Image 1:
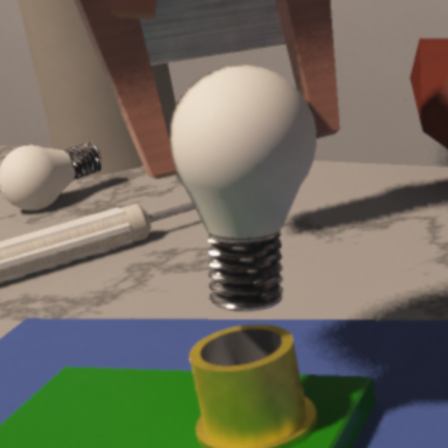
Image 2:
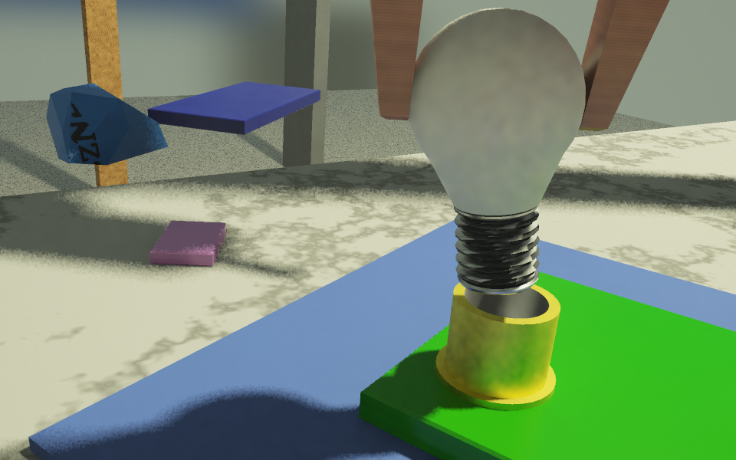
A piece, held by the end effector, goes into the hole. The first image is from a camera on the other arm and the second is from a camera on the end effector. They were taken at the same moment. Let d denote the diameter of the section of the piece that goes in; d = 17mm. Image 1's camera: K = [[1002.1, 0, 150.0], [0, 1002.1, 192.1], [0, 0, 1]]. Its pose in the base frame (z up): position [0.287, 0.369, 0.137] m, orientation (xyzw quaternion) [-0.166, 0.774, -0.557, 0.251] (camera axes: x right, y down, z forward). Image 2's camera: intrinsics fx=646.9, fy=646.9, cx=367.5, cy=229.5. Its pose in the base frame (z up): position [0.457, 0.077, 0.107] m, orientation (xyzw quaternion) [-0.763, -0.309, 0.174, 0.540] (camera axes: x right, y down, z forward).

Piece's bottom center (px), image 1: [246, 299]
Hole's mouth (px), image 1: [240, 346]
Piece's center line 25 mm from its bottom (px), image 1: [243, 192]
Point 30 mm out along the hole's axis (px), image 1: [215, 219]
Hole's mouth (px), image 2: [506, 298]
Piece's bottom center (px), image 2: [497, 278]
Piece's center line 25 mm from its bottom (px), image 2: [495, 161]
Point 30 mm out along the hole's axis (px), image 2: [527, 167]
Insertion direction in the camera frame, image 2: [-0.07, 0.93, 0.36]
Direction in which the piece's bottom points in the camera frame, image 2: [0.09, 0.93, 0.36]
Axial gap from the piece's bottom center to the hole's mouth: 7.8 mm
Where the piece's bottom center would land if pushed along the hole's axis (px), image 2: [492, 311]
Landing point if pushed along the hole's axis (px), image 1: [252, 330]
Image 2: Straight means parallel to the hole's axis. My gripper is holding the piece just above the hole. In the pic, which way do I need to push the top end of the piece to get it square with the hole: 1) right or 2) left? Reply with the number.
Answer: 1
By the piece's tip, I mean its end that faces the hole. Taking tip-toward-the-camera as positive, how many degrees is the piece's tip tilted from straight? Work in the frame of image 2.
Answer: -2.4 degrees
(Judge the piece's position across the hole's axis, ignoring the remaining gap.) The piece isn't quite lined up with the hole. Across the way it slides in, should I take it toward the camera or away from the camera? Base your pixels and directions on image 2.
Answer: away
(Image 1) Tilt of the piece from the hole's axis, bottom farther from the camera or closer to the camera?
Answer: Closer
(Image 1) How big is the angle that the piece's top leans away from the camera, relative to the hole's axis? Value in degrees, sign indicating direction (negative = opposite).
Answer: 1.6
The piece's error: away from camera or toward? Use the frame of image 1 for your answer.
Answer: Away from the camera.
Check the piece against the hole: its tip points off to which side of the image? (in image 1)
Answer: Left
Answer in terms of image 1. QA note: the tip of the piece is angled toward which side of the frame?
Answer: Left
